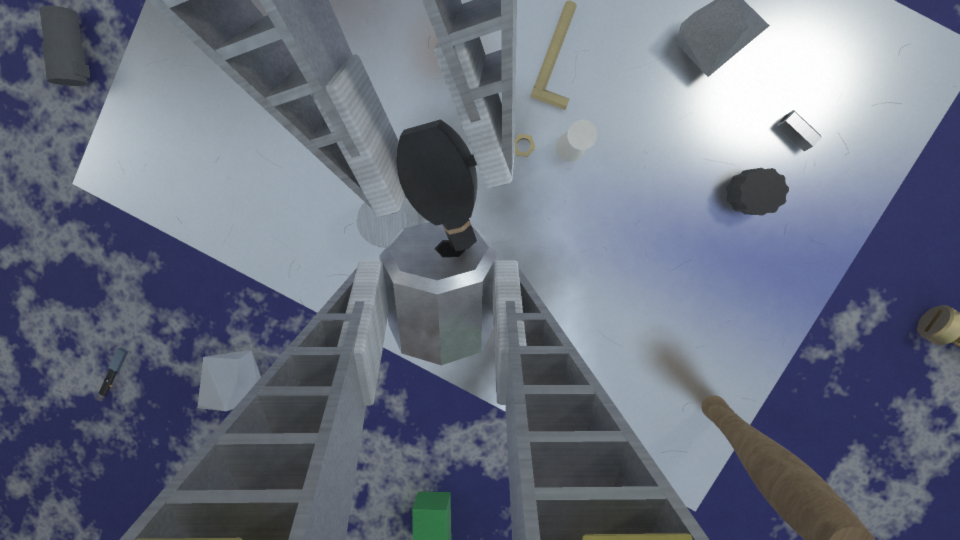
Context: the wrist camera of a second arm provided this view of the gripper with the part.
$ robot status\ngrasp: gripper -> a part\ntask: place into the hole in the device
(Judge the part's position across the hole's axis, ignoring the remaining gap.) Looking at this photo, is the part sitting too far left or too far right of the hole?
It's sitting too far right.

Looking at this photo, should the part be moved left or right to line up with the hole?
It should be moved left.

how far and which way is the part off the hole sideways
4 mm right

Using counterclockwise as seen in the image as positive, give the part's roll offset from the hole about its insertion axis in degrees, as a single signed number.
-7

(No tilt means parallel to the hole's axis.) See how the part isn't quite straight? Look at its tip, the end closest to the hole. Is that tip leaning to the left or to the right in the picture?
Right

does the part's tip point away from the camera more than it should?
no
